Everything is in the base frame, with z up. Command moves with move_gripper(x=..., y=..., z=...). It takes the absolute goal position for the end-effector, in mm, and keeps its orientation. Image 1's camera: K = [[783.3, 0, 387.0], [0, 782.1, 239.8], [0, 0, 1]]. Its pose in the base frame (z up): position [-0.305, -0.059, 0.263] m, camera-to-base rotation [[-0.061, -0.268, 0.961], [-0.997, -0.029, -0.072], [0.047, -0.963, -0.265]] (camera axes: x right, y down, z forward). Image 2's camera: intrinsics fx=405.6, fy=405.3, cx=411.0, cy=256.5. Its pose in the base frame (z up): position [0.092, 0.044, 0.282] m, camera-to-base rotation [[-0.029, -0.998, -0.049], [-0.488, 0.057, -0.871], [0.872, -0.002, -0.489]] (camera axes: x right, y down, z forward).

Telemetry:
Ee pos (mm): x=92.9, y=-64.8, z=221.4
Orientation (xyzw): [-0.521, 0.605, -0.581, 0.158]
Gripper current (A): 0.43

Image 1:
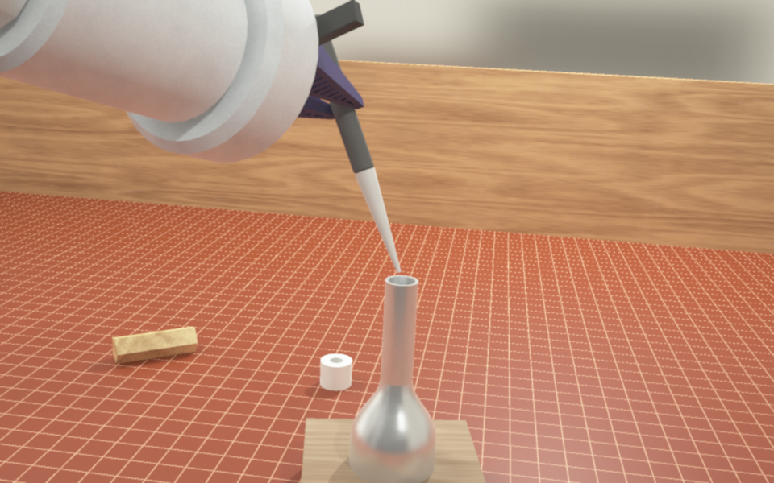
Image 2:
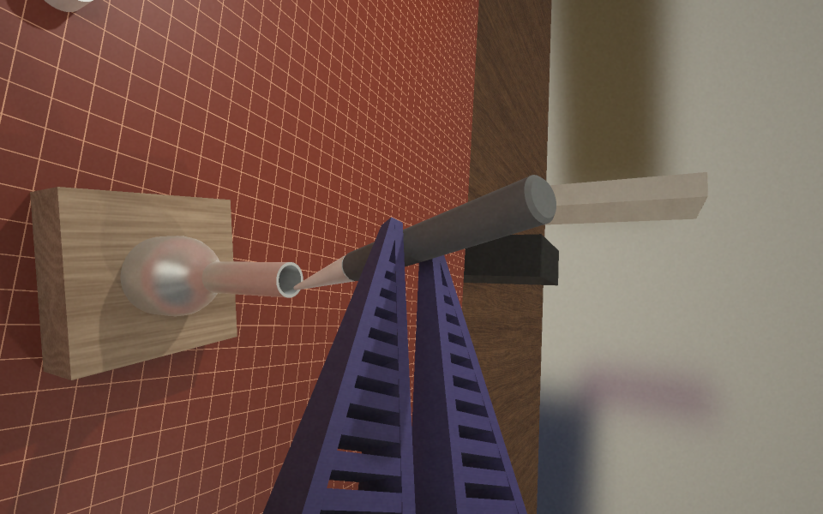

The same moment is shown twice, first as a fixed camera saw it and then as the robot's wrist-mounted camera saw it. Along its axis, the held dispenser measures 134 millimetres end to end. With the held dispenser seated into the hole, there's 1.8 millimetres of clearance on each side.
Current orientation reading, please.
[-0.521, 0.605, -0.581, 0.158]
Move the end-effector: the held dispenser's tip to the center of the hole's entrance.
move_gripper(x=96.3, y=-66.8, z=215.9)
